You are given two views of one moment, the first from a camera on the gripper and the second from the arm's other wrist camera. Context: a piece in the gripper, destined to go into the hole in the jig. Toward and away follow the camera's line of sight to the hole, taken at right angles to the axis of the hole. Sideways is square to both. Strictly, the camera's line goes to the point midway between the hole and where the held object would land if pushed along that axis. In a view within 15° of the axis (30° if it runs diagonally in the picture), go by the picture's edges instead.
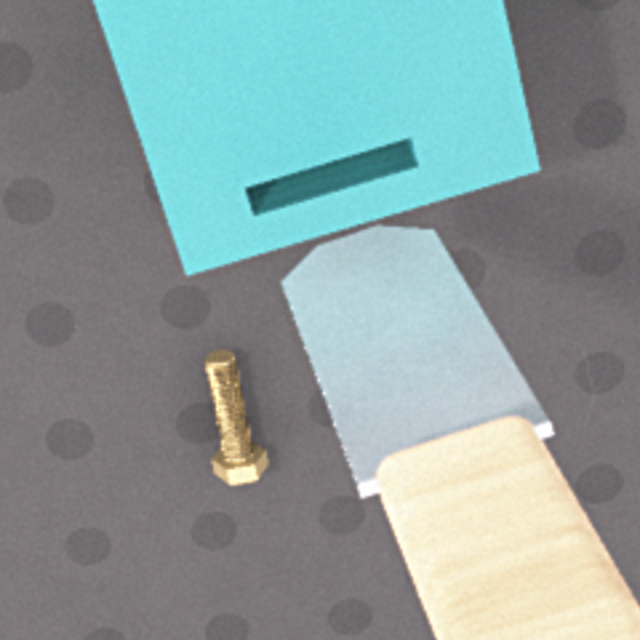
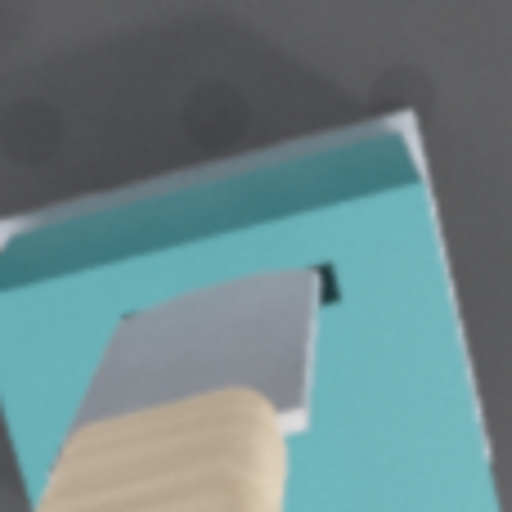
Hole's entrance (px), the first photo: (331, 177)
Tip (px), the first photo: (347, 238)
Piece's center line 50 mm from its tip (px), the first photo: (428, 405)
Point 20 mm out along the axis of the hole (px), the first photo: (351, 232)
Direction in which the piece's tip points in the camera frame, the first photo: [-0.06, -0.45, 0.89]
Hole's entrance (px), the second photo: (231, 308)
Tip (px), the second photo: (222, 286)
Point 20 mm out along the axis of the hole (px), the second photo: (229, 349)
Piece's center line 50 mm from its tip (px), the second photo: (187, 409)
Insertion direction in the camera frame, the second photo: [0.07, -0.35, 0.94]
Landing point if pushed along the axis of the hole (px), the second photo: (224, 266)
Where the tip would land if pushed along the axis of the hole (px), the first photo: (337, 208)
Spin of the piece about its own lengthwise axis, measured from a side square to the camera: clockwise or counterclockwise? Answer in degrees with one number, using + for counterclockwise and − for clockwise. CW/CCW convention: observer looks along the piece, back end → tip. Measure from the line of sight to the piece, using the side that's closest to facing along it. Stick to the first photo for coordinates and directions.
-7.5
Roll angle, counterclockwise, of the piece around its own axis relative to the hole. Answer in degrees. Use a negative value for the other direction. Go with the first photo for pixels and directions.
1.3
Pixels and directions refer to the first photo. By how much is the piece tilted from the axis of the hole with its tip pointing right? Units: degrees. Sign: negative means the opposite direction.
-2.9
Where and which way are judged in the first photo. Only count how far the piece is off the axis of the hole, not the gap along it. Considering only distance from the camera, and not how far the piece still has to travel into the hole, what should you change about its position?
Move it closer to the camera
